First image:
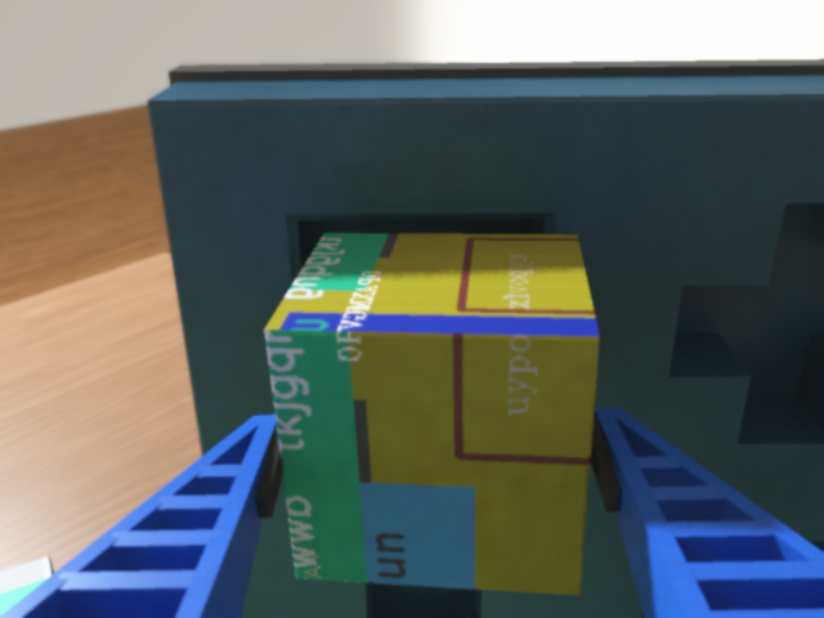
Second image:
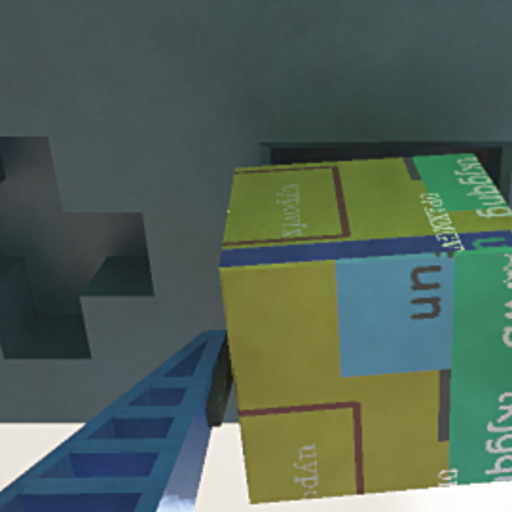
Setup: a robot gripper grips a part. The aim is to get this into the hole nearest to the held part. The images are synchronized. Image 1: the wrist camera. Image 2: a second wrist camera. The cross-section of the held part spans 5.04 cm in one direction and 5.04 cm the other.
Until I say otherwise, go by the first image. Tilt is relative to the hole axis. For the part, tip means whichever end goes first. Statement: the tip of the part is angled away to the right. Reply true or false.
true
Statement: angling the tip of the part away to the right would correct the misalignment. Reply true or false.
false
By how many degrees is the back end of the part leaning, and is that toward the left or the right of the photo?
6°, toward the left.
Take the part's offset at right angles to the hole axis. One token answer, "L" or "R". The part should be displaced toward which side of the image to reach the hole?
L
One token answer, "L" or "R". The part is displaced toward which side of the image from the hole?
R
